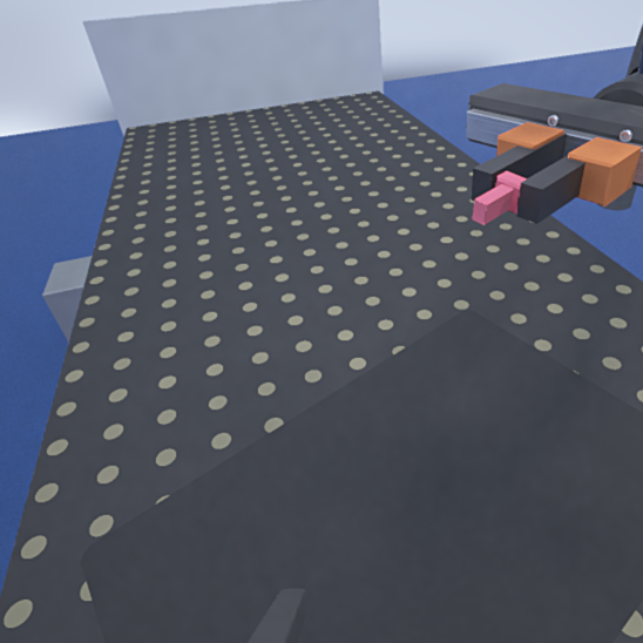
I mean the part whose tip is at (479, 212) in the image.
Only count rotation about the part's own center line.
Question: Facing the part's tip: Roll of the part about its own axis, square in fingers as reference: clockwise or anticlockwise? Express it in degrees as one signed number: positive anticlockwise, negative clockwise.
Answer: -5
